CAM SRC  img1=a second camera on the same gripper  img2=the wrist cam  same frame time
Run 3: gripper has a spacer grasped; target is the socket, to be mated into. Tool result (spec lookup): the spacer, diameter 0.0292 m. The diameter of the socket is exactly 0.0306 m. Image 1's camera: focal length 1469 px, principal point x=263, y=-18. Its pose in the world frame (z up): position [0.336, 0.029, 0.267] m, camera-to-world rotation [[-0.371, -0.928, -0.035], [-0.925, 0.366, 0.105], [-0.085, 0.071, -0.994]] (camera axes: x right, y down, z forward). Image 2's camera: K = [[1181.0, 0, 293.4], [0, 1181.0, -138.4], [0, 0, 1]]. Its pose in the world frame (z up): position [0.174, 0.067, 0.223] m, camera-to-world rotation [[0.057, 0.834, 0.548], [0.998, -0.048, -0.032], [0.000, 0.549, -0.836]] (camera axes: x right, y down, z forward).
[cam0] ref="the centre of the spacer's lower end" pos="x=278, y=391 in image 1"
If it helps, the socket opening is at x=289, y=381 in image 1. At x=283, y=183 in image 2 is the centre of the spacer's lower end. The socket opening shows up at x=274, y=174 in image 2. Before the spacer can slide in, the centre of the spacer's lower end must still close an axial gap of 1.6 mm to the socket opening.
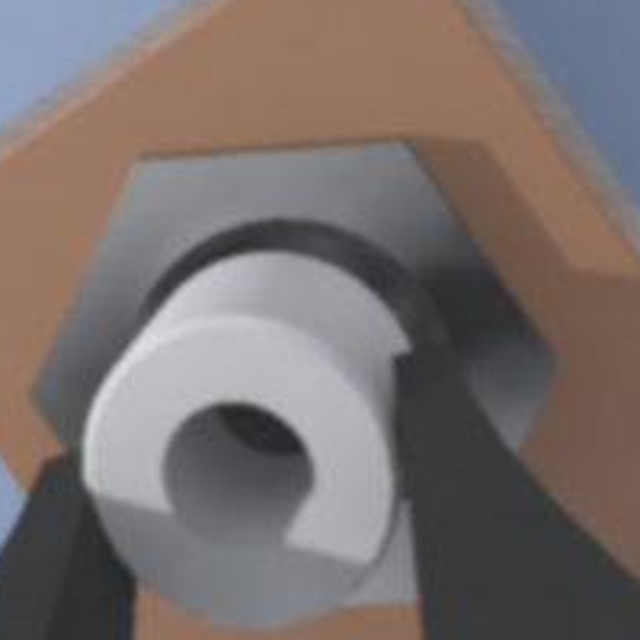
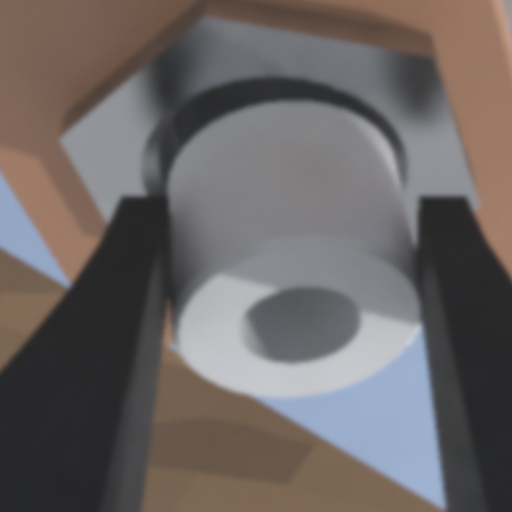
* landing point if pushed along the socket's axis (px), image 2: x=283, y=173
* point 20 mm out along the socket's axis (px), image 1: x=274, y=456
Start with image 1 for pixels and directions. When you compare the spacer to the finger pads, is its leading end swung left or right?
right
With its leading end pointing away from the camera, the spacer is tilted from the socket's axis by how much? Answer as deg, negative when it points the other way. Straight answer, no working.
-3
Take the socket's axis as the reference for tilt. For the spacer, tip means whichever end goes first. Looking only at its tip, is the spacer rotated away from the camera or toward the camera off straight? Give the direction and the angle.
Toward the camera, 3°
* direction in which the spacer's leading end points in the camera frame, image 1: [0.18, -0.10, 0.98]
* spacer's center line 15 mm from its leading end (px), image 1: x=250, y=450
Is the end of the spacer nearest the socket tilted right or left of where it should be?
right
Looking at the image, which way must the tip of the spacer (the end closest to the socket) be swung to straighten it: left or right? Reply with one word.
left
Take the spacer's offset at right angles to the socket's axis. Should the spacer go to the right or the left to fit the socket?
It should go to the right.
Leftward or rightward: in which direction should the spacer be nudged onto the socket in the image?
Rightward
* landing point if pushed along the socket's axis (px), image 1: x=279, y=385
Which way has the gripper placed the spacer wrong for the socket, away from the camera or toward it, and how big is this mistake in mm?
Away from the camera, 1 mm.
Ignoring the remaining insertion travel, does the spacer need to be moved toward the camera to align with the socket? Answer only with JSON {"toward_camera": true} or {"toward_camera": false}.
{"toward_camera": true}
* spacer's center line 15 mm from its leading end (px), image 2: x=295, y=282
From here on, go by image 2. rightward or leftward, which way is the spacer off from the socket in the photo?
rightward
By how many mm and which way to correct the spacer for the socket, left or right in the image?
1 mm left
